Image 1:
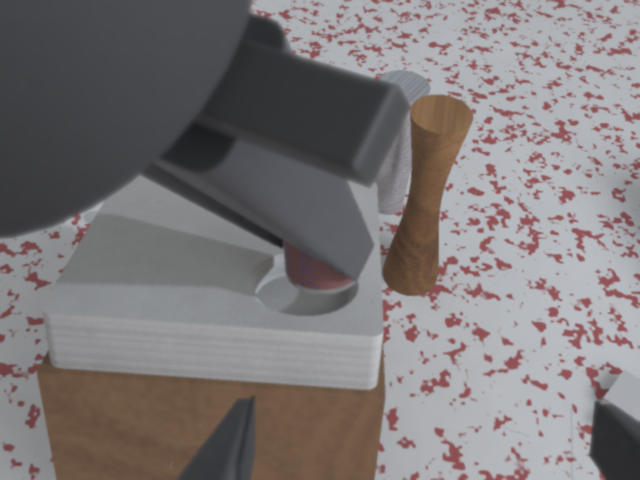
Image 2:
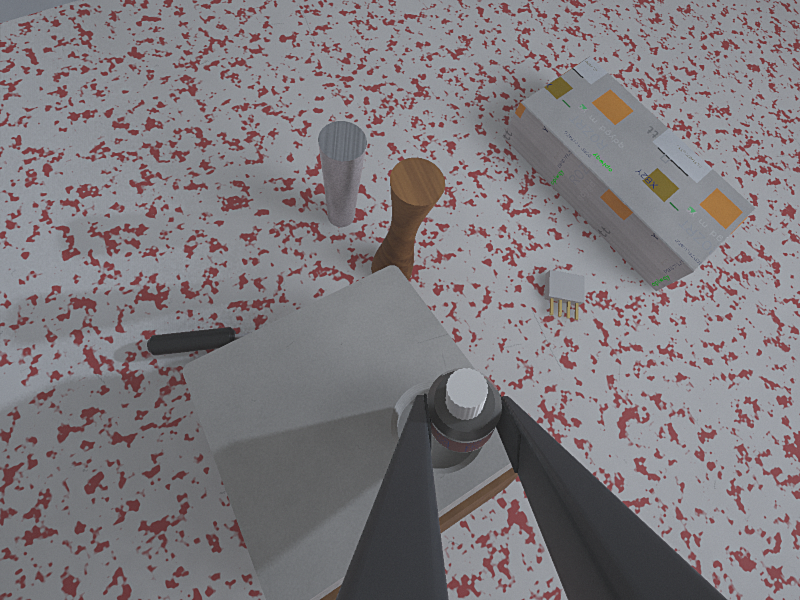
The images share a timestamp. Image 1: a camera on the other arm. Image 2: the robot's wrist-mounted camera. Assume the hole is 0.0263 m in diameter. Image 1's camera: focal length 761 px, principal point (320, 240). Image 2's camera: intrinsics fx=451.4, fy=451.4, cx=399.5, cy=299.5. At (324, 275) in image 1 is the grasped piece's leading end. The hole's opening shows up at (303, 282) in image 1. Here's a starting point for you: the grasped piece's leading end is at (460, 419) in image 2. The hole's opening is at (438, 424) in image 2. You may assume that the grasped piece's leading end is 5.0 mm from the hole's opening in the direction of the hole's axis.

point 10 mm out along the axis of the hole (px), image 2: (440, 414)
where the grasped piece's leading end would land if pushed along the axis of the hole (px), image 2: (459, 424)
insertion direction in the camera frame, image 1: [-0.05, 0.85, 0.52]
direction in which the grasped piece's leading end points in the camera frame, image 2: [0.07, 0.48, 0.88]
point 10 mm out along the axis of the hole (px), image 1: (304, 251)
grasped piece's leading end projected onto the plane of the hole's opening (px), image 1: (323, 291)
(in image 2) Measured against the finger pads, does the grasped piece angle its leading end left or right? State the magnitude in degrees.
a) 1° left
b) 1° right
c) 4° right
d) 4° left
c
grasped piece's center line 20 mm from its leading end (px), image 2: (464, 401)
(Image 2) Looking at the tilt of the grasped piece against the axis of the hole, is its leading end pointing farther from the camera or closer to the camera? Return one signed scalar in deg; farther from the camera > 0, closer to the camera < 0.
5
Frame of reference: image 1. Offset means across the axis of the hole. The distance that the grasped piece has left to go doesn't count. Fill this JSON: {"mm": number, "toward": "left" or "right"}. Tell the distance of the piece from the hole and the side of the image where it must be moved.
{"mm": 5.6, "toward": "left"}
